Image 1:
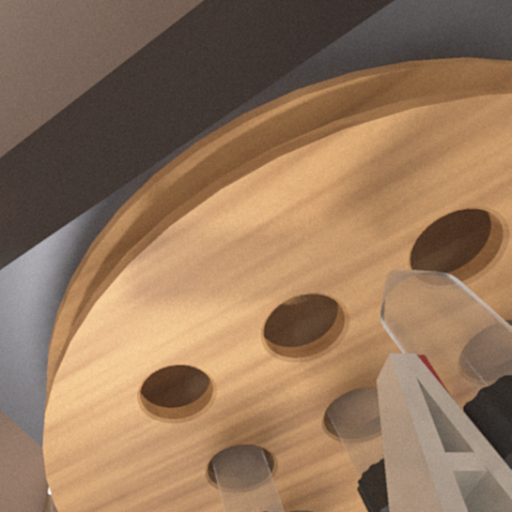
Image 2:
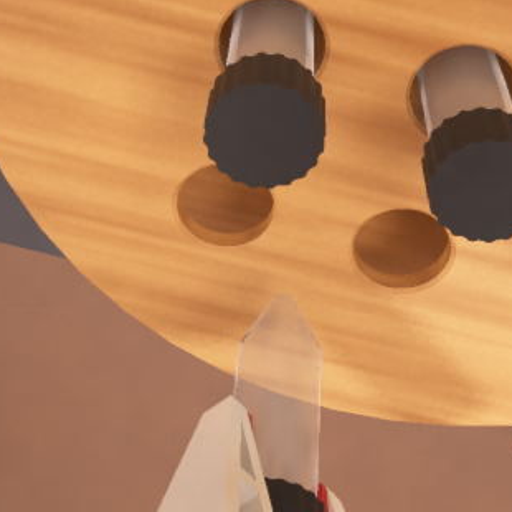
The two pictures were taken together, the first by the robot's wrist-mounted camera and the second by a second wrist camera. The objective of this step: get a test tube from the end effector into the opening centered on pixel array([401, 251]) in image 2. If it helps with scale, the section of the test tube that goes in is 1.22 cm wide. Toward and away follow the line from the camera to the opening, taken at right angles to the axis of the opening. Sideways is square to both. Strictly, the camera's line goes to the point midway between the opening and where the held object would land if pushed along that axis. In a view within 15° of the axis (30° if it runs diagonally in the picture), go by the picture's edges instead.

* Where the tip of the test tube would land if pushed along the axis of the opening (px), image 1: (374, 253)
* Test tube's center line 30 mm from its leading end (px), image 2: (272, 461)
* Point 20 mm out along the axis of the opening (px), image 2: (411, 334)
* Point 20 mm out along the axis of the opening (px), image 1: (342, 398)
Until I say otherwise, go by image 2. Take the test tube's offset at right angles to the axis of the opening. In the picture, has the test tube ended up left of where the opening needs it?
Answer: Yes
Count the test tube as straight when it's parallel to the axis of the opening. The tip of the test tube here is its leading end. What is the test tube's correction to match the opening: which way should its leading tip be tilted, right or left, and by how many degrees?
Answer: Left, 2 degrees
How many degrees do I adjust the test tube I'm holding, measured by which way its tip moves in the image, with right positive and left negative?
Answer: -2°
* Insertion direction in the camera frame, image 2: [0.09, -0.48, 0.87]
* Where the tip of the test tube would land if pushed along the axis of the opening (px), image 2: (285, 267)
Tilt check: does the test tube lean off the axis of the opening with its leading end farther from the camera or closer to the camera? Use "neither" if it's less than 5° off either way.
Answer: Closer
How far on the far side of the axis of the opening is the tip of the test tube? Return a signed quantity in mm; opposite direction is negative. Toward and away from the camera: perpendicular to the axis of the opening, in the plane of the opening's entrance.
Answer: 2.6
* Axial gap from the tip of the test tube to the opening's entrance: 8.4 mm
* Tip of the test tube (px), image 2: (283, 299)
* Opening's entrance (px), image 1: (304, 329)
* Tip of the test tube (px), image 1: (395, 277)
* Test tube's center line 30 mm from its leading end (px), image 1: (489, 380)
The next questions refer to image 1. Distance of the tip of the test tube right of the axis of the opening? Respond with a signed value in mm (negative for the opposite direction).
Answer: 17.4
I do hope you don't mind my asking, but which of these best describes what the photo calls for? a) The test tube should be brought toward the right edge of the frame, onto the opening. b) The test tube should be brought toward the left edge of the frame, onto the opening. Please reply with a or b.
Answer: b
